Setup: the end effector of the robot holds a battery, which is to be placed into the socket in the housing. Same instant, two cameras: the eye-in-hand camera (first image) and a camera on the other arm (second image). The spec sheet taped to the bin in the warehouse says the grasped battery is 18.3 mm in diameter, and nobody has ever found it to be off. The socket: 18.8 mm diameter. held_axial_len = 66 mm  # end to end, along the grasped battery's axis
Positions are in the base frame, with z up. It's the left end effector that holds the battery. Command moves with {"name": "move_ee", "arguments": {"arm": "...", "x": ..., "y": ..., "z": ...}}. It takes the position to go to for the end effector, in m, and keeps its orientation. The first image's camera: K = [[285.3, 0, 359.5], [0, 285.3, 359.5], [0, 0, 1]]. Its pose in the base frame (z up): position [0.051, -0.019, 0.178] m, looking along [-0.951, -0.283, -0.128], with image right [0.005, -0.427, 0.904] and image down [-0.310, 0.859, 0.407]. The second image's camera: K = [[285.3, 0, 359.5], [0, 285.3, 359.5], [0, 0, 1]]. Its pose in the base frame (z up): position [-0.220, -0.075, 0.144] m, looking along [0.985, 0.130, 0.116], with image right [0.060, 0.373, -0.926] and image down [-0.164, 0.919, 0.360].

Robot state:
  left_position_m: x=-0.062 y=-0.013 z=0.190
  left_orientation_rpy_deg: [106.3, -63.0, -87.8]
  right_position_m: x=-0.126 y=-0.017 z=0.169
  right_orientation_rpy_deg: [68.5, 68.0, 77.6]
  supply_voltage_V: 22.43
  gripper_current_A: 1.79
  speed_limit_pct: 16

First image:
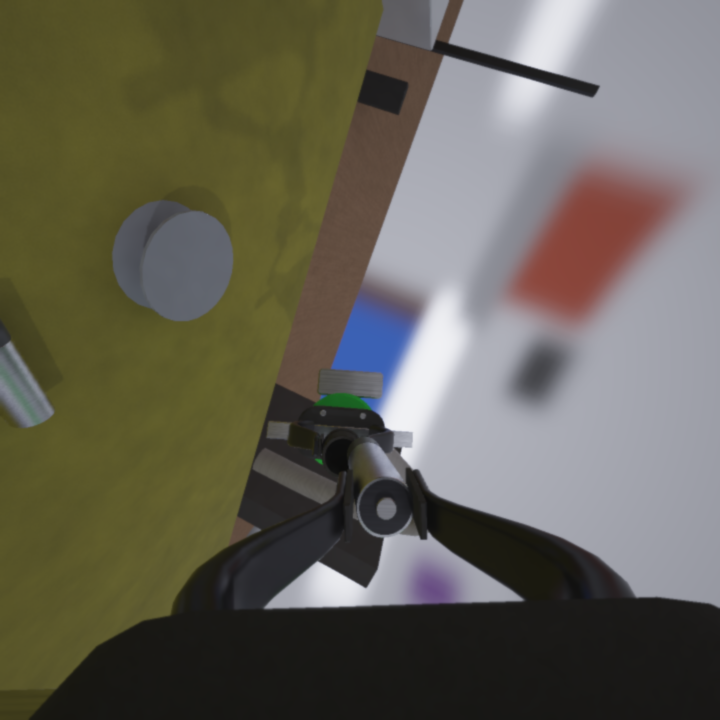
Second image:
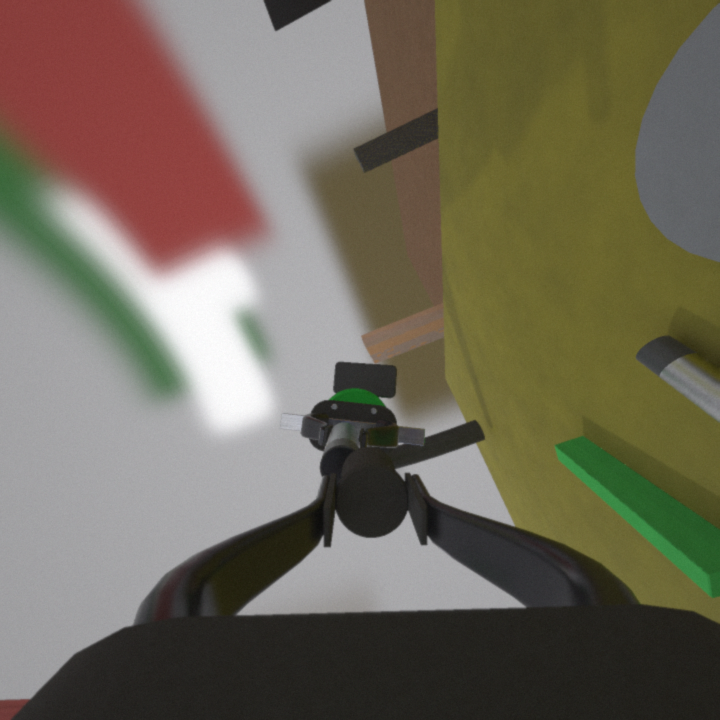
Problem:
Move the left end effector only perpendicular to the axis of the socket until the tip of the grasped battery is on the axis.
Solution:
{"name": "move_ee", "arguments": {"arm": "left", "x": -0.061, "y": -0.007, "z": 0.180}}
